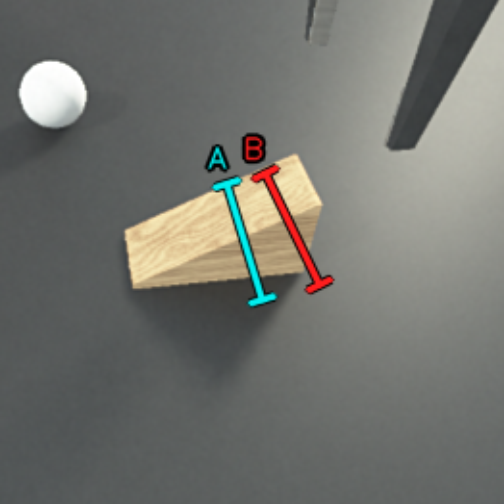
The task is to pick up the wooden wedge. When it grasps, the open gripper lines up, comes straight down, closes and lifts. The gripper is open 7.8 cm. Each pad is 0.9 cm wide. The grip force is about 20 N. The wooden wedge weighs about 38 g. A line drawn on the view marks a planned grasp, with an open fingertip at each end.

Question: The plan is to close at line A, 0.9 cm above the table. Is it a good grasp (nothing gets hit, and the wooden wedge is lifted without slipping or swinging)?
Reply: Yes
